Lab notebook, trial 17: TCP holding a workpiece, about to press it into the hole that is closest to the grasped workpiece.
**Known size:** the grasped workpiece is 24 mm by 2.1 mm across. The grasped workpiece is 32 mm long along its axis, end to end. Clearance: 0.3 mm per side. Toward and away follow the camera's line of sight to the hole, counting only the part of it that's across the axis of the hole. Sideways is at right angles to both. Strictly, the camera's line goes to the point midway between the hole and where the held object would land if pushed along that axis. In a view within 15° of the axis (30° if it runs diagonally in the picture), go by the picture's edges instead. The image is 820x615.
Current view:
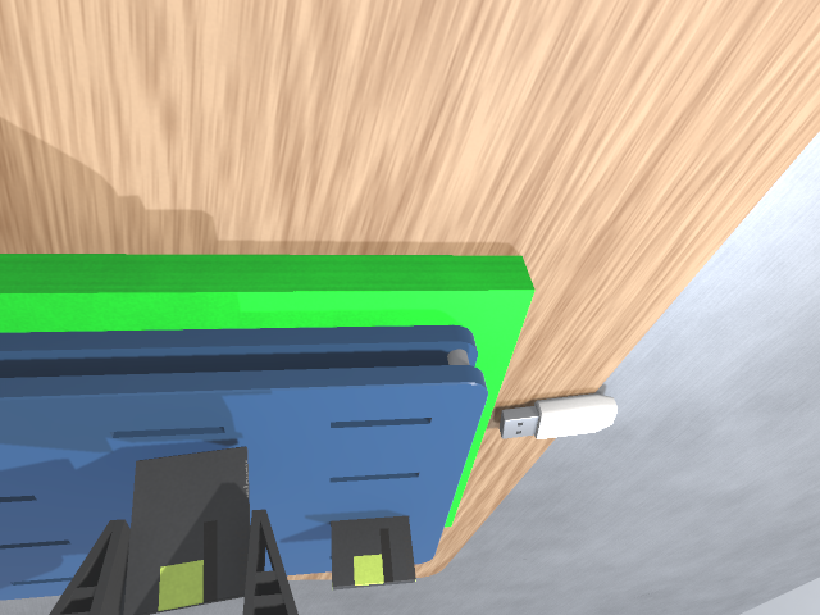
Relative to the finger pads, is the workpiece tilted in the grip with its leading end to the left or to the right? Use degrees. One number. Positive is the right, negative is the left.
-5
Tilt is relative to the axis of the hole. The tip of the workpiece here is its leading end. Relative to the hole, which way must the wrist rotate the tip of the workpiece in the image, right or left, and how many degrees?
Right, 7 degrees
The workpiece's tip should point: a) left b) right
b
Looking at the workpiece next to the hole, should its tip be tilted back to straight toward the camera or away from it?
Its tip should be tilted back away from the camera.
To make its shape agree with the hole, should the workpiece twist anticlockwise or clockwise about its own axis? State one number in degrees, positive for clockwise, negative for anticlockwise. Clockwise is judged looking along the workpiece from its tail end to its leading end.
+1
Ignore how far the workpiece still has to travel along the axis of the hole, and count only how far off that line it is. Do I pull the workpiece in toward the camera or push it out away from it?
Pull it in toward the camera, 2 mm.
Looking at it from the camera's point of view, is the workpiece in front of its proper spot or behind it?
behind
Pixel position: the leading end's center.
(193, 454)
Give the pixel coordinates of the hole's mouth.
(168, 432)
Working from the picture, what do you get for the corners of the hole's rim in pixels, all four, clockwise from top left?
(109, 431), (223, 426), (225, 433), (112, 438)
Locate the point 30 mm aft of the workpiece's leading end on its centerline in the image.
(190, 595)
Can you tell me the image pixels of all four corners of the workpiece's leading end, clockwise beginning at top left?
(136, 460), (246, 445), (247, 449), (138, 463)
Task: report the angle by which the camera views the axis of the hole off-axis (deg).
58°
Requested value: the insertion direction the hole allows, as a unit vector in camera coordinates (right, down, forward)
[-0.12, -0.72, 0.68]
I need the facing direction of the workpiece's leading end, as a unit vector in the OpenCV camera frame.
[-0.19, -0.81, 0.56]
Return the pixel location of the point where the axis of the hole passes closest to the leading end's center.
(165, 447)
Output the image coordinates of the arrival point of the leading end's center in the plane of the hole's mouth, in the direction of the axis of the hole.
(195, 440)
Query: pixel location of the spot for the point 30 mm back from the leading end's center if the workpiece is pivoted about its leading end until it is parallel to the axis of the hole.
(171, 591)
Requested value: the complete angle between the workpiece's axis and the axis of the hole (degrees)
10°
